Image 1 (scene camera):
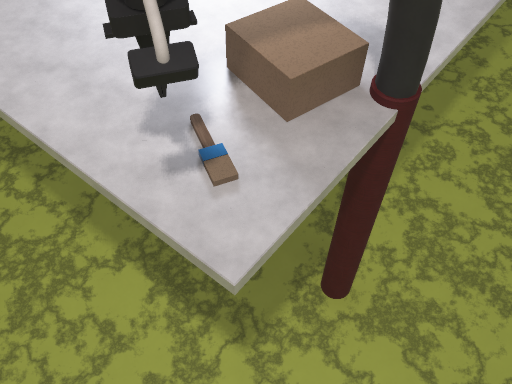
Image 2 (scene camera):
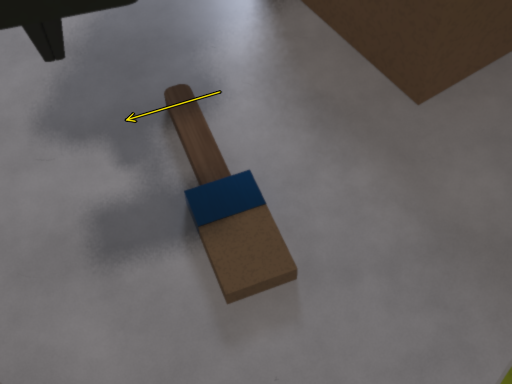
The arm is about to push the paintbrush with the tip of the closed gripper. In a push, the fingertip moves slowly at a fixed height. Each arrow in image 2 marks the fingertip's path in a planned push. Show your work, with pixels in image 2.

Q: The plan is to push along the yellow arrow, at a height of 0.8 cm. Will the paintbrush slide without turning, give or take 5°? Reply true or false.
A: Center of mass: [221, 194]
Path: [220, 91] to [126, 119]
Looking along the push, its line passes 7.5 cm right of the center of mass.
Pushing on the right turns it counterclockwise.
Answer: false
